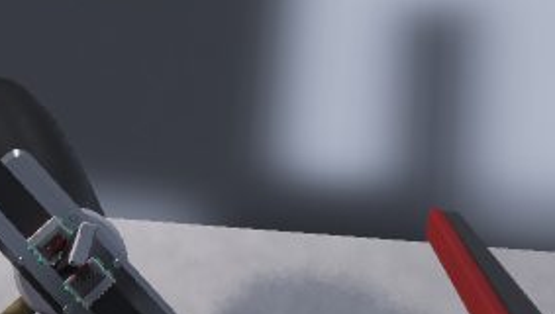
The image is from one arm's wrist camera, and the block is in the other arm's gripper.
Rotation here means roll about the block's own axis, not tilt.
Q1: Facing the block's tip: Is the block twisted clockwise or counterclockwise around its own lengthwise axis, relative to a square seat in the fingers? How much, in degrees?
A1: counterclockwise, 29°
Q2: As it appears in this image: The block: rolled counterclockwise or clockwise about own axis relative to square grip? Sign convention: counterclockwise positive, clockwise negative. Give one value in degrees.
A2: 29
